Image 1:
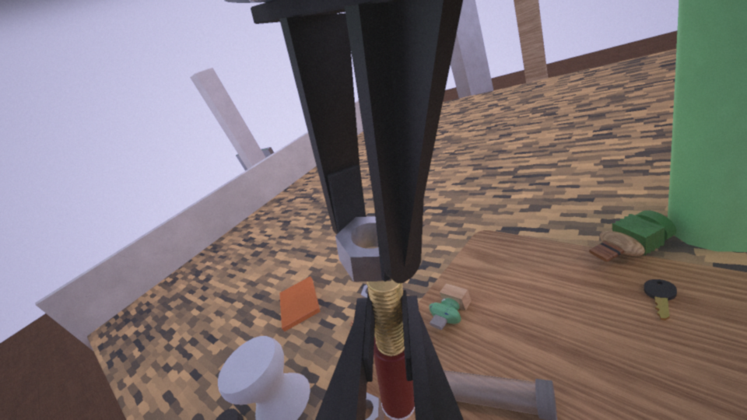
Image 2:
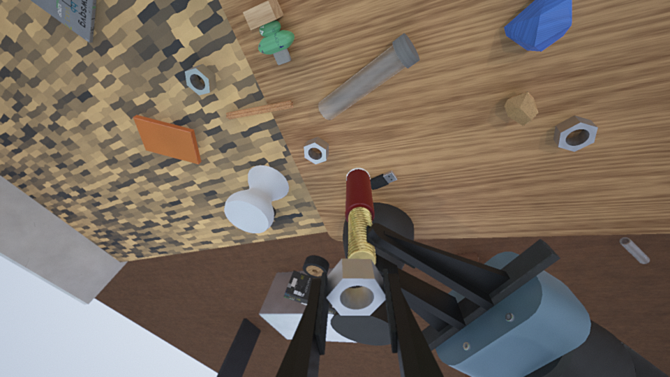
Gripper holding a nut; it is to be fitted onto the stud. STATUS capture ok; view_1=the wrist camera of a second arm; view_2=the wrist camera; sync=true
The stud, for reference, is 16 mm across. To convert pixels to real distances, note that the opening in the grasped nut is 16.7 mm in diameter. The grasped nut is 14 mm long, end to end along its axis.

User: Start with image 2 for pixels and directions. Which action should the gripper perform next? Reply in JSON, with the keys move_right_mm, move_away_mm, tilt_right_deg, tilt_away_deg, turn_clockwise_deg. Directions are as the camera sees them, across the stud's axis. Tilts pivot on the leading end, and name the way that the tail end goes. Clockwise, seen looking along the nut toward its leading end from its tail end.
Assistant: {"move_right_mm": 4.2, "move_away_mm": -1.8, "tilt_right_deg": -4, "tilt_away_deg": 0, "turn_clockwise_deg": 0}
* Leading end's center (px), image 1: [373, 259]
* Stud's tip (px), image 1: [384, 278]
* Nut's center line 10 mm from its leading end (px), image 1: [371, 241]
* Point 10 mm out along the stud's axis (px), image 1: [382, 261]
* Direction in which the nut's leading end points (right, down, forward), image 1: [0.06, 0.82, 0.57]
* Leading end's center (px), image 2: [354, 276]
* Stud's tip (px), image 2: [362, 261]
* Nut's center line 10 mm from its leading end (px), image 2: [356, 292]
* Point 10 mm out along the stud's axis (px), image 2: [362, 275]
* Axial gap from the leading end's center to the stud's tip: 9.2 mm
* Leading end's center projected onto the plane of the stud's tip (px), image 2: [354, 264]
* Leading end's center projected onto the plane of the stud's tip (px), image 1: [375, 275]
